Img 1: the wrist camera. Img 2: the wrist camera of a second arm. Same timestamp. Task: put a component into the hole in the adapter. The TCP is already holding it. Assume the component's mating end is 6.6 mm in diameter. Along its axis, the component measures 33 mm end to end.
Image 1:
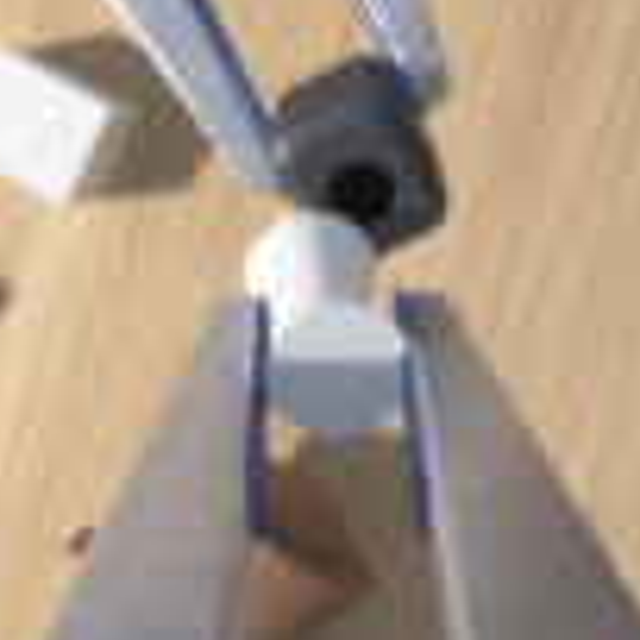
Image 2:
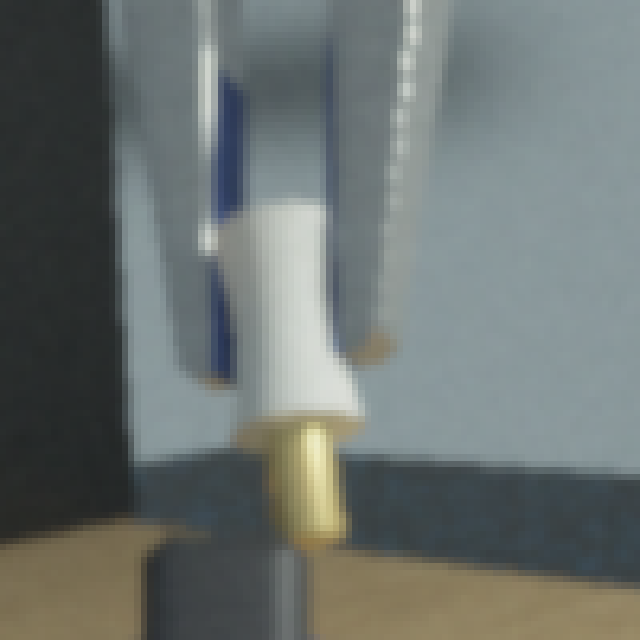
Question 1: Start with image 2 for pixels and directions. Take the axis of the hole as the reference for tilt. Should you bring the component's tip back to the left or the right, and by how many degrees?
The left, 6°
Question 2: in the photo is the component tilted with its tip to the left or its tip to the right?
right
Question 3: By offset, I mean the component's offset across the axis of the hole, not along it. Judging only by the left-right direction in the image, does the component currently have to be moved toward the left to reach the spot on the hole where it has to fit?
Yes
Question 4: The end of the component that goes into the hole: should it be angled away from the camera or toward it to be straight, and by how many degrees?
Away from the camera, 2°
